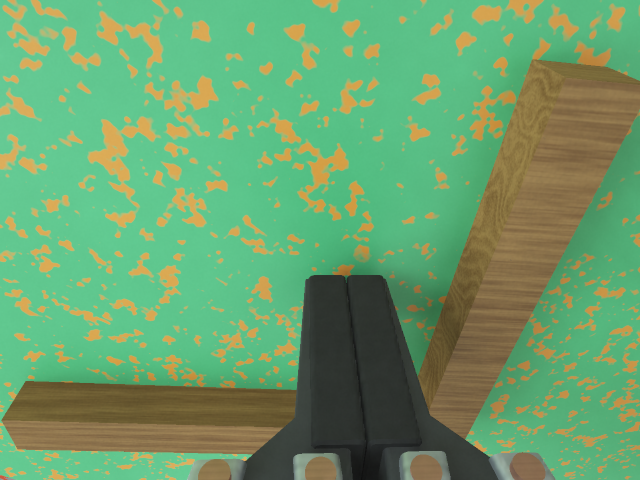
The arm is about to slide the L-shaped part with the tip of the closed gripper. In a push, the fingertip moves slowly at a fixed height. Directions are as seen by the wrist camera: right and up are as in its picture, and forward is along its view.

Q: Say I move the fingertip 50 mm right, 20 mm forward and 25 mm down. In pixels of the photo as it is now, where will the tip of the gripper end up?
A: [509, 383]

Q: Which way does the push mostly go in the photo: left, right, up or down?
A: right

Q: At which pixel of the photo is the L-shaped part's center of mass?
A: [340, 371]

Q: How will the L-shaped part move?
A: It slides, and turns clockwise by about 15° (seen from above).

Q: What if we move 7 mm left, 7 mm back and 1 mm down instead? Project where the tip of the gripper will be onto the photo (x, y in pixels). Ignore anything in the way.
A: [315, 318]

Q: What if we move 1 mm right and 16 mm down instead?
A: [345, 374]
